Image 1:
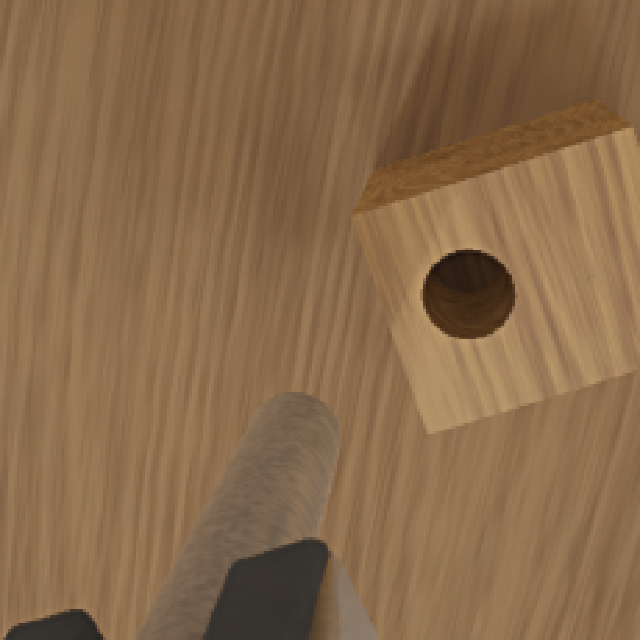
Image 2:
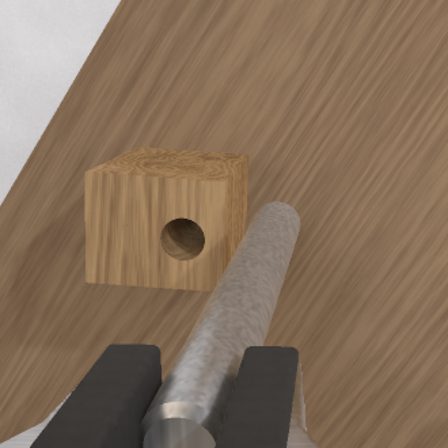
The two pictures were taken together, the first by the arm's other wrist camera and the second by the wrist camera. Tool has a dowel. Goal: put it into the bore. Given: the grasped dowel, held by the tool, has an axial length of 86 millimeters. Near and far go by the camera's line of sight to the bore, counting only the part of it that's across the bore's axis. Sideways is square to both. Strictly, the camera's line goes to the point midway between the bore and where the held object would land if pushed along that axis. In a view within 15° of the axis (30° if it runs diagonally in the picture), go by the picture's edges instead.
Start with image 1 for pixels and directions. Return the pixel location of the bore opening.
(468,295)
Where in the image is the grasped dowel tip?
(296,433)
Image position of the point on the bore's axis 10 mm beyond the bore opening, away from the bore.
(469,313)
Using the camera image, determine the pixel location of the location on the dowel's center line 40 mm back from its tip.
(256,535)
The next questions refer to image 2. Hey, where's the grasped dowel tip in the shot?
(278,221)
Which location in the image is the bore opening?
(182,239)
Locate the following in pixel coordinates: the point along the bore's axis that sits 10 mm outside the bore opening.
(173,251)
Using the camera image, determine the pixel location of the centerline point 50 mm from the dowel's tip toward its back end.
(238,313)
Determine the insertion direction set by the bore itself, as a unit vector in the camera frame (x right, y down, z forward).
[0.01, -0.17, 0.99]
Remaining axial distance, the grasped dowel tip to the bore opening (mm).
7.7 mm
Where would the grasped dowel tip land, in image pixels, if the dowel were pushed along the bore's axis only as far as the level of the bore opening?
(280,213)
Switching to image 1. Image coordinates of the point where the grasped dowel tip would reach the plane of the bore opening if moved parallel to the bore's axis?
(303,415)
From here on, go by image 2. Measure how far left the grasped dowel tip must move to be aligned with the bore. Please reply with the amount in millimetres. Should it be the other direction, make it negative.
22.1
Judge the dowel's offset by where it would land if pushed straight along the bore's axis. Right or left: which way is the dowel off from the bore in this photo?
It's off to the right.
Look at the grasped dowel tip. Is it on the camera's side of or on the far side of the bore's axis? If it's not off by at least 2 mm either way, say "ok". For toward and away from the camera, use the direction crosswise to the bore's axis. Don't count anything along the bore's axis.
Camera's side
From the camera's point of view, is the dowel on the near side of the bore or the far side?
The near side.
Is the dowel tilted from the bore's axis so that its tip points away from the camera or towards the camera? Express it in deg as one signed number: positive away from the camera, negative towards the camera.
-5.2
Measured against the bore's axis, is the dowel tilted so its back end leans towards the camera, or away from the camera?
Away
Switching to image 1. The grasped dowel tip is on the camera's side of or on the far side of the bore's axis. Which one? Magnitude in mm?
Far side, 24.3 mm
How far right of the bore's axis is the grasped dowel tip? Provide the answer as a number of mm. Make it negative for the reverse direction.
-21.1
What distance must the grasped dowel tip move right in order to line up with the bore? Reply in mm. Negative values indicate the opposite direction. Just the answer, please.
21.1
